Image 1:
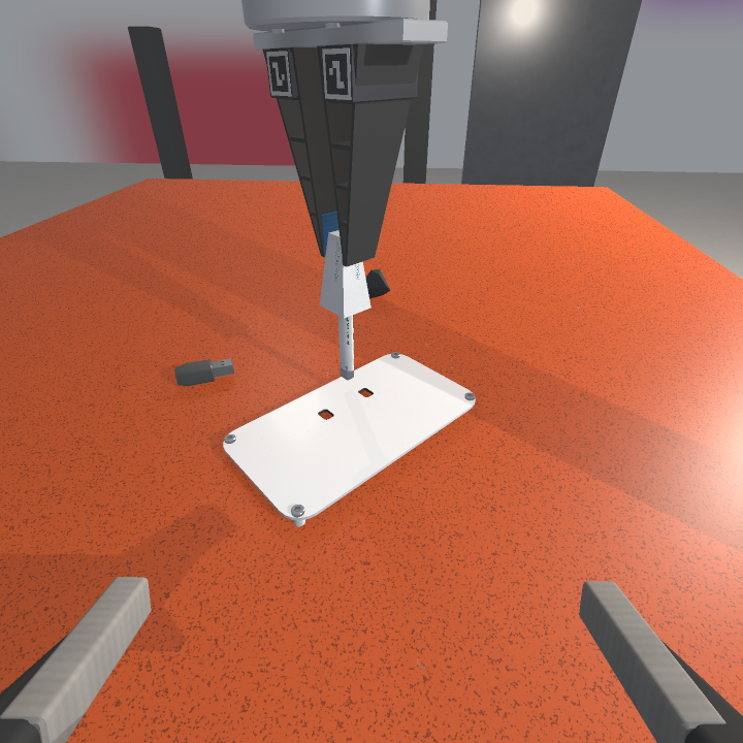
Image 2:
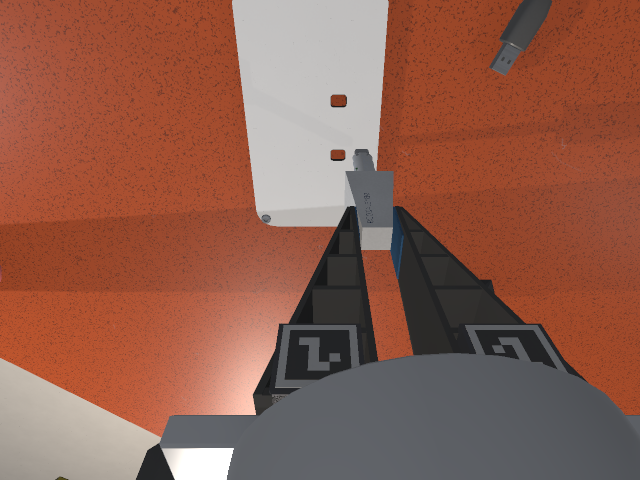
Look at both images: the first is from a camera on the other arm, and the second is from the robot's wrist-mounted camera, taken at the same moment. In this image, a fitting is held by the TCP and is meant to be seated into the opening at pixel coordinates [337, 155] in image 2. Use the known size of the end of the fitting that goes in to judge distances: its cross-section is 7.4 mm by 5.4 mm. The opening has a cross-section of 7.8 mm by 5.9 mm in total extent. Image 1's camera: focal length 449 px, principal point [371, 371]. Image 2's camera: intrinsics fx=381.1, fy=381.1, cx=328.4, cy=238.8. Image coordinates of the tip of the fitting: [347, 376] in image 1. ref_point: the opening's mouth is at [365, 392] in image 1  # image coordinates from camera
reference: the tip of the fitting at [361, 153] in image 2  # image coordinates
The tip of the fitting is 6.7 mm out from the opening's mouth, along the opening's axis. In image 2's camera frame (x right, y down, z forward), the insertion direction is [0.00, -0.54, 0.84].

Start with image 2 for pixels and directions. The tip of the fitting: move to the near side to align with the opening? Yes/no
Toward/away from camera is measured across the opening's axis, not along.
No

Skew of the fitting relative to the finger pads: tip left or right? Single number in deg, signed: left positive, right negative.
0

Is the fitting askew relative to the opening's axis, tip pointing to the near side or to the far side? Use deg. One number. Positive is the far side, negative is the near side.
-1
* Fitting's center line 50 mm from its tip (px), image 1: [344, 296]
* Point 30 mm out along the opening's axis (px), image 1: [365, 348]
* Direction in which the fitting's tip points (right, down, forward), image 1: [-0.01, 0.83, 0.56]
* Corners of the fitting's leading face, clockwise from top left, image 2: [354, 148], [368, 148], [368, 158], [354, 158]
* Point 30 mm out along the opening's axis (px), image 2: [338, 177]
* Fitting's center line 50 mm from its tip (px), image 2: [369, 196]
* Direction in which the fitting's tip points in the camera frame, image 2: [0.01, -0.55, 0.83]
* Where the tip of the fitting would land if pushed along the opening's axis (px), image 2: [360, 149]
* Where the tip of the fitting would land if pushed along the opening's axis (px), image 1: [347, 385]

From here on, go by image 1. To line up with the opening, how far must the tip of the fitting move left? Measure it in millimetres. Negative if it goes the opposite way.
-10.6

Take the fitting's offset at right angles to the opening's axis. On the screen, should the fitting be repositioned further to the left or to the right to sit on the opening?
It should be repositioned further to the right.
